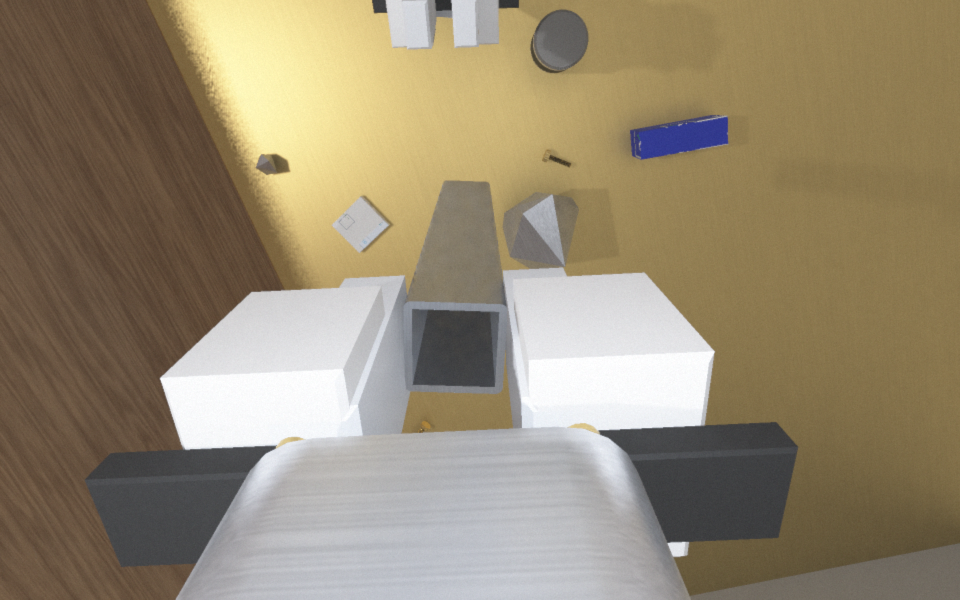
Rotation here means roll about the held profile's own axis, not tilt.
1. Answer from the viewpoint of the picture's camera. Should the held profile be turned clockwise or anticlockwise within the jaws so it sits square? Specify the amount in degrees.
anticlockwise, 5 degrees
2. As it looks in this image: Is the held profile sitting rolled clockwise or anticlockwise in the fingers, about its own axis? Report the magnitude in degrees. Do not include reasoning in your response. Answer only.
clockwise, 5 degrees
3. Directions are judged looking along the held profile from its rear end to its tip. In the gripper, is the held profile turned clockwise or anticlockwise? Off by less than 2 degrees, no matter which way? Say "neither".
clockwise
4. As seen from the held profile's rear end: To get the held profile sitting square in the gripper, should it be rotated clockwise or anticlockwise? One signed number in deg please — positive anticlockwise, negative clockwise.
5
